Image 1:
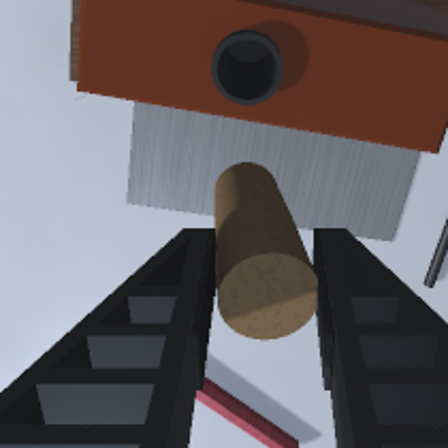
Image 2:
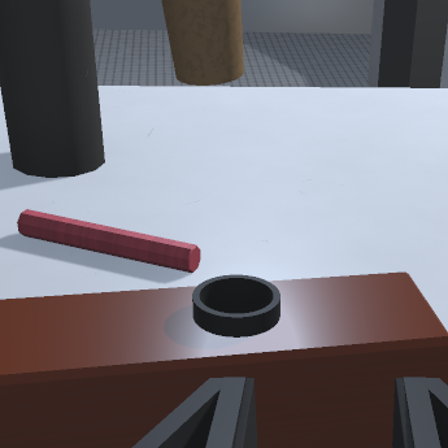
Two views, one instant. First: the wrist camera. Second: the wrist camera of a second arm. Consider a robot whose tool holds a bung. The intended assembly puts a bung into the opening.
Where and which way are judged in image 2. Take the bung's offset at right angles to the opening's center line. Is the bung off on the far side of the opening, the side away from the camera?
Yes
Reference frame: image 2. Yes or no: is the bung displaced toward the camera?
No
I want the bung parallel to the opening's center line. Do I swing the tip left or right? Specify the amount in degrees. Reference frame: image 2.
5.2° left
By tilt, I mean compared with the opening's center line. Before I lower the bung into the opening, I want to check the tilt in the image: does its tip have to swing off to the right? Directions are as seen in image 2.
No
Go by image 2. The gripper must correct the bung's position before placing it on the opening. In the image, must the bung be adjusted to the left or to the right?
To the right
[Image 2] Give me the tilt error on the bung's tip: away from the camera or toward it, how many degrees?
Away from the camera, 2.6°
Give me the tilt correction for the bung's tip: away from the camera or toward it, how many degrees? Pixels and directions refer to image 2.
Toward the camera, 2.6°
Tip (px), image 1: [245, 191]
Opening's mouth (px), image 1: [247, 70]
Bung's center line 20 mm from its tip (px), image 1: [255, 235]
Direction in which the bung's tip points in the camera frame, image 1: [-0.12, -0.47, 0.87]
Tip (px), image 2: [210, 74]
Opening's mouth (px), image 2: [236, 295]
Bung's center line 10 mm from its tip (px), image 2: [204, 21]
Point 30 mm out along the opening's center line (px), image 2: [235, 160]
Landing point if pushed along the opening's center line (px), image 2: [215, 264]
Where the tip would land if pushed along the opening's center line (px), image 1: [247, 126]
